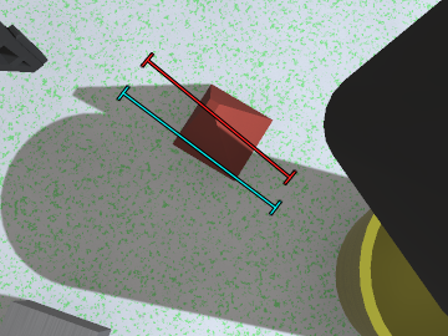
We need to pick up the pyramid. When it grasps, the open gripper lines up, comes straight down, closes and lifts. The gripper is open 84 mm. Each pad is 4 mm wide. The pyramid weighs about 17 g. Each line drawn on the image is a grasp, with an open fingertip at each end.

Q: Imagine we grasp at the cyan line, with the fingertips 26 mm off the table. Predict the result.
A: The fingers miss it, and close on air.
